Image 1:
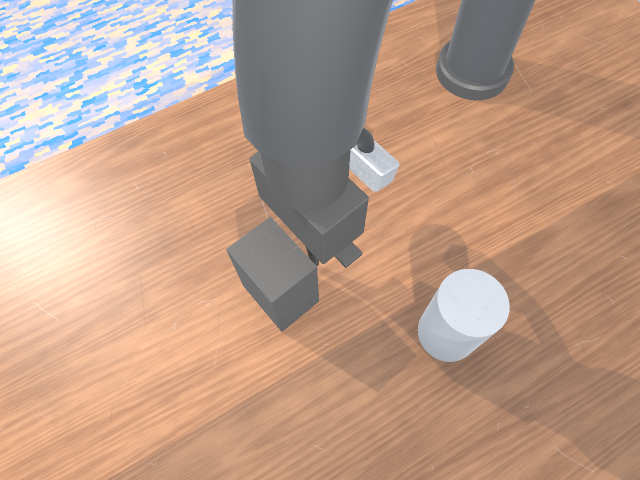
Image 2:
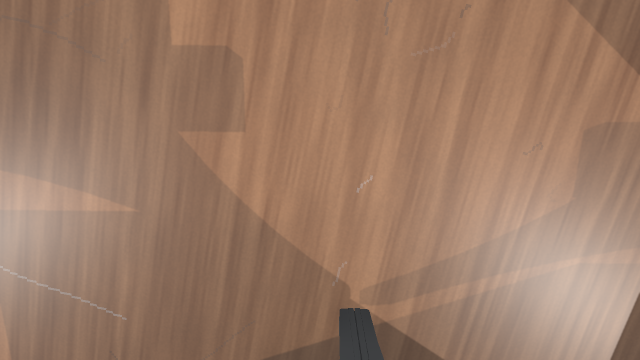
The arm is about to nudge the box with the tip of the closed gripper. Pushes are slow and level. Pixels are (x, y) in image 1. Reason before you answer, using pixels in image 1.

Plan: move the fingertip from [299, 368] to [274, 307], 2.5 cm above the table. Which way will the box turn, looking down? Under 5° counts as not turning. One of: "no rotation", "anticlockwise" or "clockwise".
Center of mass: [276, 277]
Looking along the push, its line passes 1.2 cm left of the center of mass.
Pushing on the left turns it clockwise.
Answer: clockwise
